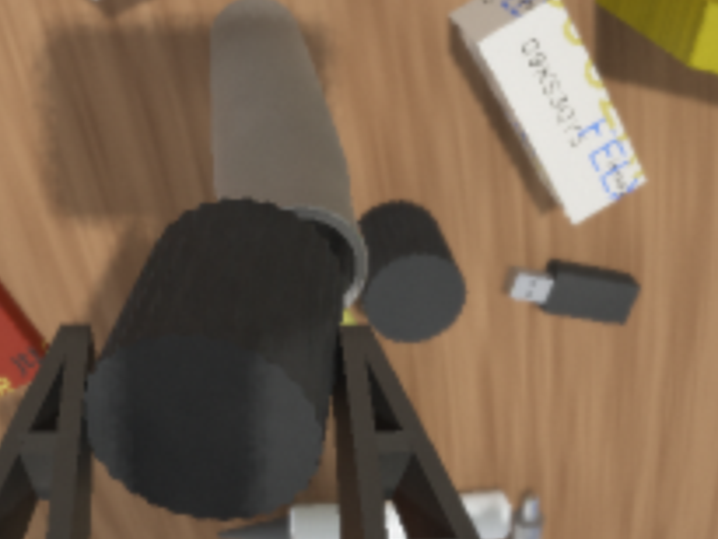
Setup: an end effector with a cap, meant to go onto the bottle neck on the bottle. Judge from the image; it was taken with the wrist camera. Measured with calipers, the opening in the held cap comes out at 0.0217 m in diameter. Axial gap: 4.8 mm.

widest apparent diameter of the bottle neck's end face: 136 px
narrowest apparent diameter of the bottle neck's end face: 117 px
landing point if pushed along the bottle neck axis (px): (244, 269)
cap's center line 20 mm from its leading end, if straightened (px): (252, 374)
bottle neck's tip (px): (298, 270)
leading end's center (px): (245, 287)
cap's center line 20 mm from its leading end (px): (218, 375)

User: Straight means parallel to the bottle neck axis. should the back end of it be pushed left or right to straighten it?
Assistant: right

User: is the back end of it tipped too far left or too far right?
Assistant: left
